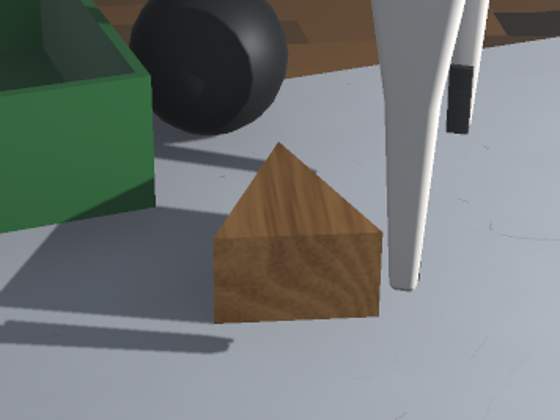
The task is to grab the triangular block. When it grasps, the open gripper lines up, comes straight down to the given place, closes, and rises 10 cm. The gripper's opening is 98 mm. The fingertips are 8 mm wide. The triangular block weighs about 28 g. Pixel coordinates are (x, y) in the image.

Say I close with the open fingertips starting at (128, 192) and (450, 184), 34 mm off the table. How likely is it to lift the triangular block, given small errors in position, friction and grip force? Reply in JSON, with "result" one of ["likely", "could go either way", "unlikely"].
{"result": "unlikely"}
